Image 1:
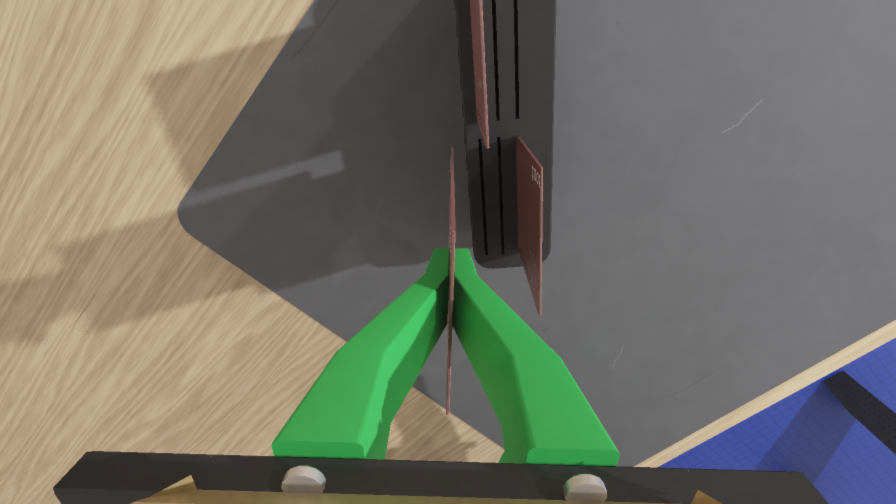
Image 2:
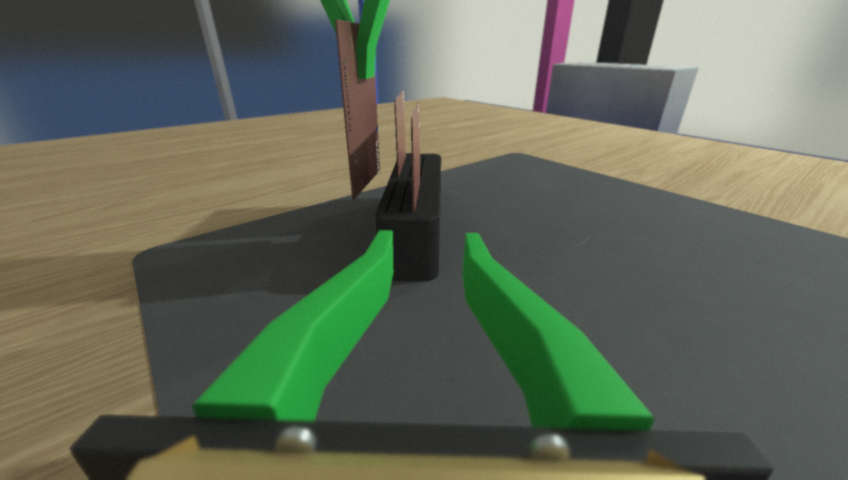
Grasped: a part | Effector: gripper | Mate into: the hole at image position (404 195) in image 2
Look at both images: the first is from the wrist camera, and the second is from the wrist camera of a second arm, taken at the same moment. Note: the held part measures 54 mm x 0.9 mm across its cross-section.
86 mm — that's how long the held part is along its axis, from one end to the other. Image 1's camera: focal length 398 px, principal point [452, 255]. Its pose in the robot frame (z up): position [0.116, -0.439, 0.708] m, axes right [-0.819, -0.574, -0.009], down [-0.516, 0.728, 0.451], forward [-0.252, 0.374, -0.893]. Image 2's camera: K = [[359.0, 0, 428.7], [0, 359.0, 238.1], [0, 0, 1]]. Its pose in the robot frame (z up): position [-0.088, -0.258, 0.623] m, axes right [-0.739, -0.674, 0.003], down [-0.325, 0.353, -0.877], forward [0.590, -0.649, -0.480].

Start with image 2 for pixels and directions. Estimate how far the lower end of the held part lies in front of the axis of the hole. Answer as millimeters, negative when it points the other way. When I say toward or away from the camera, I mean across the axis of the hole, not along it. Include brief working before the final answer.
Image 2: tip at [367, 184], hole at [404, 195]
Image 1: tip at [450, 210], hole at [501, 199]
Let g be the gap along the axis, d the offset away from image 2's camera, and s the offset to the right in image 2
s ≈ -22.4 mm
In image 2 it looks 7.4 mm out along the axis: 0.93 g + 0.37 d + 0.02 s = 7.4
In image 1 it looks -2.5 mm out along the axis: 0.34 g - 0.94 d + 0.08 s = -2.5
Solving: g = 7.1 mm, d = 3.3 mm
Final answer: -3.3

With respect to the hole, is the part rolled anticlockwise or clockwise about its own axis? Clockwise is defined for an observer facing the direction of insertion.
clockwise

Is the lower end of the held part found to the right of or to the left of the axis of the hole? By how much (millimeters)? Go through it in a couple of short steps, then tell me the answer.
Tip at [367, 184], hole at [404, 195]
Gap along the axis ≈ 7.1 mm
Pushed straight in, it lands at [368, 194]
Its miss has a component of 35.7 px to the left
Scale that way ≈ 1.6 px/mm
Offset = 35.7 / 1.6 = 22.3 mm
Final answer: left, 22.3 mm

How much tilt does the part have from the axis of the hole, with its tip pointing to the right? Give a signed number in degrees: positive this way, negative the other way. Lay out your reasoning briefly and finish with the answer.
Tip at [367, 184]
50 mm back along its center line: [361, 98]
If it were straight, that would be at [360, 98]
The difference has a component of 1.1 px to the right
At about 1.83 px/mm, that's 1.1 / 1.83 = 0.6 mm
Its rear end leans asin(0.6 / 50) = 1° that way, so its tip points to the left
Final answer: -1
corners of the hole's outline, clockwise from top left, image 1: [497, 139], [500, 138], [504, 252], [501, 252]
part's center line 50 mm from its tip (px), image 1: [450, 264]
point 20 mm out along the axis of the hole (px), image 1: [506, 215]
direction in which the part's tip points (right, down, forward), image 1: [0.00, -0.45, 0.89]
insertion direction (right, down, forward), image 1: [0.01, -0.45, 0.89]
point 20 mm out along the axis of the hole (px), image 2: [403, 164]
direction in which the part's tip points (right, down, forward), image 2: [-0.01, 0.88, 0.48]
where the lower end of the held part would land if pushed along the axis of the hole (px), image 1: [450, 204]
